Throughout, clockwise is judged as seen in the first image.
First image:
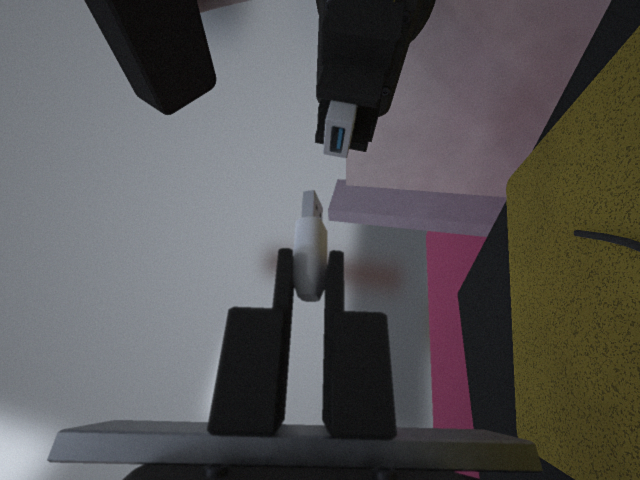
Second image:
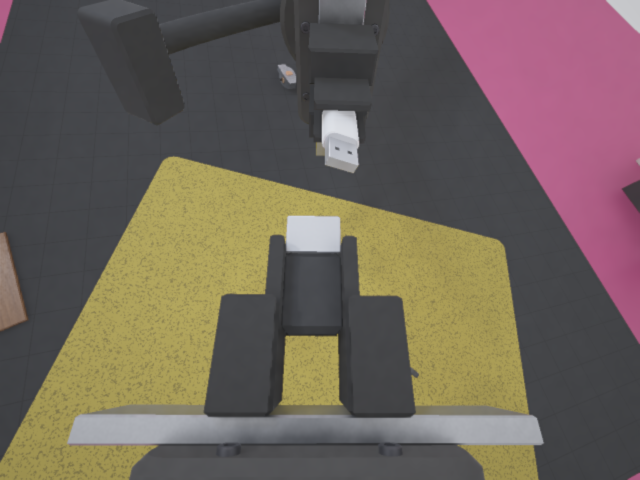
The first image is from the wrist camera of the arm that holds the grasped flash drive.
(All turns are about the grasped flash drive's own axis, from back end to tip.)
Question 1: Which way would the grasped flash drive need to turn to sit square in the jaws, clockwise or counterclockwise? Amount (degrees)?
clockwise, 18°
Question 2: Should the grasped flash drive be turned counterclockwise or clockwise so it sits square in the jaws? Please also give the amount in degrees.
clockwise, 18°
